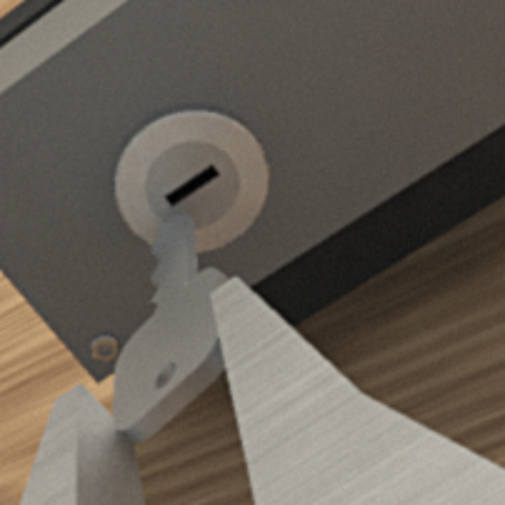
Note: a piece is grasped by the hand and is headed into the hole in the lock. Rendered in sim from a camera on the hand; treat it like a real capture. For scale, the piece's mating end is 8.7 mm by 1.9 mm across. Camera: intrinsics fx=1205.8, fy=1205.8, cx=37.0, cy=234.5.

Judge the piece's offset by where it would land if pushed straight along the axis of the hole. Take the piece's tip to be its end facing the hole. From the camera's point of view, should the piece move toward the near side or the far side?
Toward the near side.

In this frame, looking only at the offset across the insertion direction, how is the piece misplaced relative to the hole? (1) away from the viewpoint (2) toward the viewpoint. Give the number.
1

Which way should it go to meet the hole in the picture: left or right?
Right

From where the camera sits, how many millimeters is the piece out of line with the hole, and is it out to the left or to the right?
4.8 mm, to the left

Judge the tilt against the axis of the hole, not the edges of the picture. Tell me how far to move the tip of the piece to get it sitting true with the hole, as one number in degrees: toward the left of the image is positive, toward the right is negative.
6°

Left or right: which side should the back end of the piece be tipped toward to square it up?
Right

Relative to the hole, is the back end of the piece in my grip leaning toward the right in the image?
No

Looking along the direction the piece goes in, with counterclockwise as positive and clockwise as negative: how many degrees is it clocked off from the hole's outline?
14°

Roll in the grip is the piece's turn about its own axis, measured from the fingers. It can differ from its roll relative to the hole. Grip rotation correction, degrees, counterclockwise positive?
-12°

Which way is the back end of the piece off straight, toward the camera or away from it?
Away from the camera, by 3°.

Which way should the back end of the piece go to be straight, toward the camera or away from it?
Toward the camera, by 3°.
